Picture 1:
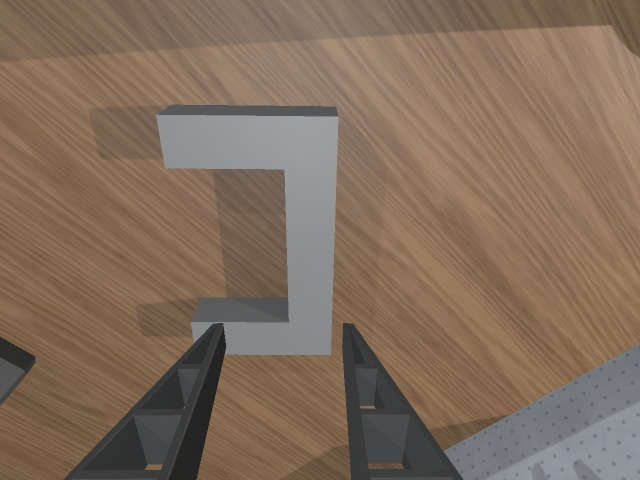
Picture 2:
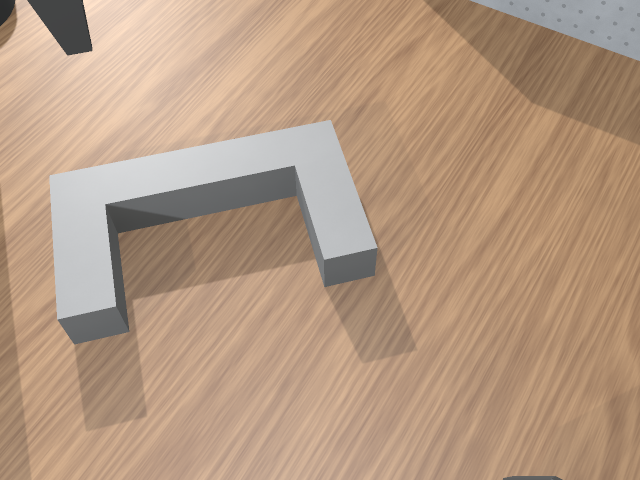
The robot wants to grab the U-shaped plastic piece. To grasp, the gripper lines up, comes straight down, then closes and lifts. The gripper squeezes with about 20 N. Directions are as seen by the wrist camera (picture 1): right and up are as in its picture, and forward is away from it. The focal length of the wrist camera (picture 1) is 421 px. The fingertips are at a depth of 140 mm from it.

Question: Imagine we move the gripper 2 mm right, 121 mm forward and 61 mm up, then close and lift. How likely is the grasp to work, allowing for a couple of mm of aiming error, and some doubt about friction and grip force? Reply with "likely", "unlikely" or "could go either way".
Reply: could go either way

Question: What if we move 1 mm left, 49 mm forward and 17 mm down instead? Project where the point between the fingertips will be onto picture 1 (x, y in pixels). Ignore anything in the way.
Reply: (292, 347)

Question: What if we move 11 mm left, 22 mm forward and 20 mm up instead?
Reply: (260, 270)

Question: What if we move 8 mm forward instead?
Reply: (285, 330)

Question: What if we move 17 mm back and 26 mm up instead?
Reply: (278, 260)

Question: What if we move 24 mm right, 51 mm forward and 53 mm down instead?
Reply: (347, 426)

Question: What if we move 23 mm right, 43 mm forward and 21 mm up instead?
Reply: (344, 263)

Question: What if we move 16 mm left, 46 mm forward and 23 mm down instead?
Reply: (255, 363)

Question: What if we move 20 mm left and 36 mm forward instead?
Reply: (243, 314)
